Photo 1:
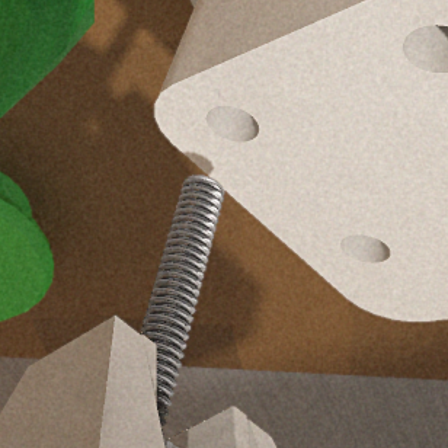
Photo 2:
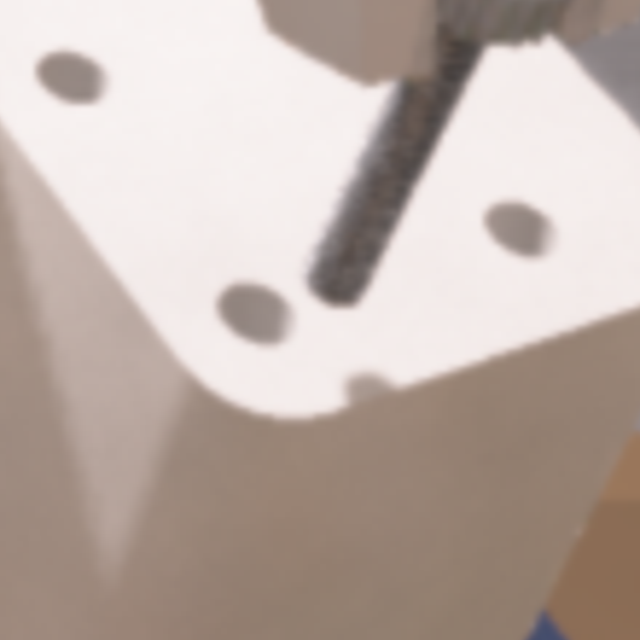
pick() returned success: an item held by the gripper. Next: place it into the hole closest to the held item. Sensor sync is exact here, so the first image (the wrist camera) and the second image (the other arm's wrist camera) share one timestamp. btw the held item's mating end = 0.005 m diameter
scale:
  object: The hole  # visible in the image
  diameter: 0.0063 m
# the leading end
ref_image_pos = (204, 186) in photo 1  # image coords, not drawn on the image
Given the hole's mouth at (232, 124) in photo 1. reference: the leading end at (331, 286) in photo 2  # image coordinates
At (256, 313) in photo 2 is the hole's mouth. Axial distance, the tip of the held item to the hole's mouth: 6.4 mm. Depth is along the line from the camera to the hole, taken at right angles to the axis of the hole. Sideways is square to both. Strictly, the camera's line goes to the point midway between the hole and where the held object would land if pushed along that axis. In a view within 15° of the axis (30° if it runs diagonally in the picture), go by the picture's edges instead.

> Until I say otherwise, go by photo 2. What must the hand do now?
Tilt the item's back end 3 degrees to the left and 3 degrees nearer to the camera, pivoting on its leading end. Move the item 4.2 mm to the left and 0.9 mm further from the camera. Then push it straight in.
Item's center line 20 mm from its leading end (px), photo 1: (158, 353)
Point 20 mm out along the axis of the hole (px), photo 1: (182, 275)
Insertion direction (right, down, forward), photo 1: [0.31, -0.73, 0.62]
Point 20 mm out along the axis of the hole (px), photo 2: (331, 122)
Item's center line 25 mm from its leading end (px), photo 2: (454, 32)
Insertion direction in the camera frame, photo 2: [-0.19, 0.79, 0.58]
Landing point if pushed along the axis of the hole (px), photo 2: (307, 345)
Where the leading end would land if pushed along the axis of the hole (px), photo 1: (219, 142)
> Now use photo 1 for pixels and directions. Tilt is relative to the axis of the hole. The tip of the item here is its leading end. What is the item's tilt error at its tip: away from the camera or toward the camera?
The tip is off by 3° toward the camera.
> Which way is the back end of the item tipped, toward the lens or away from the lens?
Away from the lens
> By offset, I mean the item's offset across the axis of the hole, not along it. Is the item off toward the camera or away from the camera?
away from the camera
